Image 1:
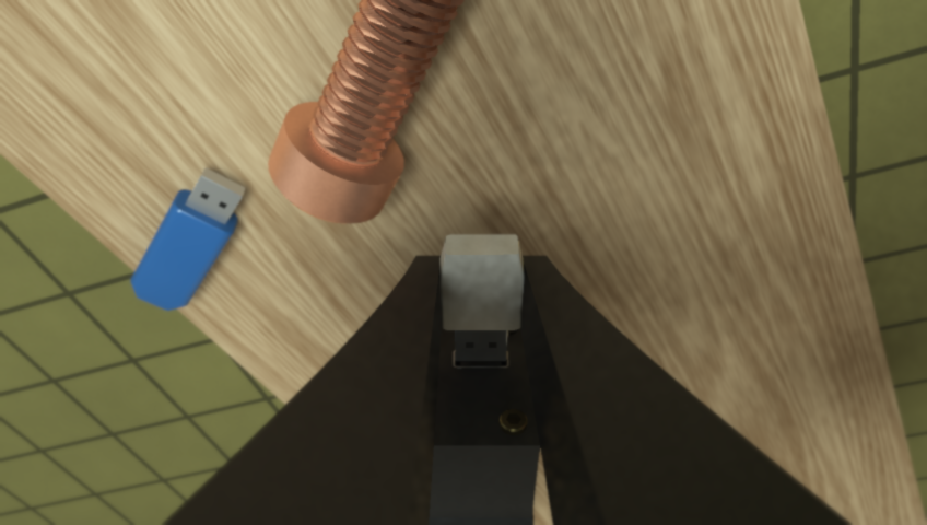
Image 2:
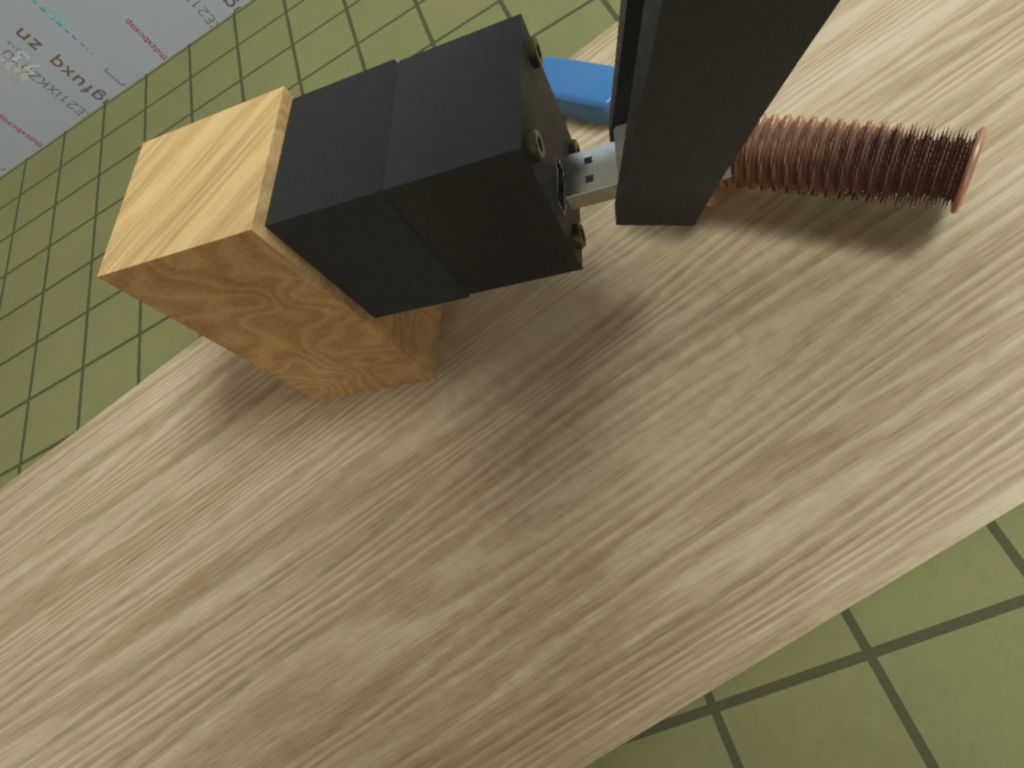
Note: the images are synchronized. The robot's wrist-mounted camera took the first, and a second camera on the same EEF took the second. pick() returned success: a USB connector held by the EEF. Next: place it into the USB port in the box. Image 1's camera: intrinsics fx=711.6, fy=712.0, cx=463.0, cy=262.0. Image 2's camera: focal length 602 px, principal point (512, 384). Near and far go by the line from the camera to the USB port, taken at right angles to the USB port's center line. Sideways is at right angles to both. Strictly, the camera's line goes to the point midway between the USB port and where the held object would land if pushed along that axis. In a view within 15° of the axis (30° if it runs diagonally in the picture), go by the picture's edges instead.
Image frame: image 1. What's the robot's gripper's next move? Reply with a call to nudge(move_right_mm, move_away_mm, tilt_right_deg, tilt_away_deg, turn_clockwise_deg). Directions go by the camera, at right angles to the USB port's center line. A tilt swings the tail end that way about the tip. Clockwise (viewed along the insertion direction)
nudge(0.0, -0.1, 0, 0, 0)
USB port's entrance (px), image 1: (480, 358)
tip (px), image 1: (480, 354)
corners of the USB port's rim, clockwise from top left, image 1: (454, 350), (506, 350), (507, 366), (454, 366)
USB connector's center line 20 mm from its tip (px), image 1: (481, 292)
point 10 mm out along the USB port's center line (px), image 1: (481, 329)
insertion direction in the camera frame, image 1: [0.00, 0.76, 0.65]
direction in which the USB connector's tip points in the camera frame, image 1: [0.01, 0.76, 0.65]
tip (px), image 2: (566, 183)
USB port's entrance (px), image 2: (560, 185)
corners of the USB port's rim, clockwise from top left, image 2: (556, 156), (563, 171), (564, 213), (558, 199)
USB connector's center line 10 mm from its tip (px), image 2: (610, 171)
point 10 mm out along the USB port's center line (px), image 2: (604, 172)
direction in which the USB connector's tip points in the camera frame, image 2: [-0.93, 0.15, 0.34]
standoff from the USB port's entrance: 1.4 mm
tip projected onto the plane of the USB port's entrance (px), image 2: (560, 185)
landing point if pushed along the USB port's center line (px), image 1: (480, 358)
